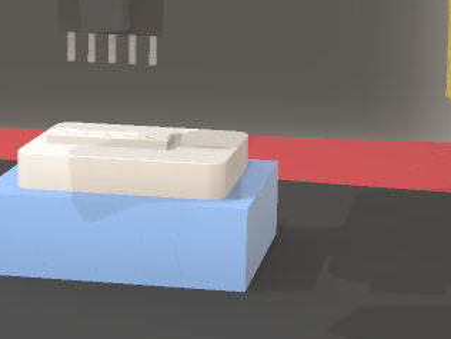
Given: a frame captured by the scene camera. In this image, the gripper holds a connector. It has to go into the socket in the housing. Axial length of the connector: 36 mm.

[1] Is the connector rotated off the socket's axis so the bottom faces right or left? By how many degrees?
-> 0°
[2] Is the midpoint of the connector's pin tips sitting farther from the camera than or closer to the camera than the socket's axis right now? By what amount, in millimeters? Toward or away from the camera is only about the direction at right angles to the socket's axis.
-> Hard to tell from this view: probably between 4.0 mm closer and 9.0 mm farther. A closer look or another angle would help.
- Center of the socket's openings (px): (111, 134)
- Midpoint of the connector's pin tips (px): (112, 62)
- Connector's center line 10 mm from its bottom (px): (112, 36)
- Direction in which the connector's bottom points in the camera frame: [-0.03, 0.98, 0.19]
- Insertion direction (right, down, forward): [-0.03, 0.98, 0.19]
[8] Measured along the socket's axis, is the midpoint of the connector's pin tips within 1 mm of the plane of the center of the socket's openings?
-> No
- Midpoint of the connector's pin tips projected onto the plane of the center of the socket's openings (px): (111, 134)
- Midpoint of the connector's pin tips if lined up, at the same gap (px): (112, 62)
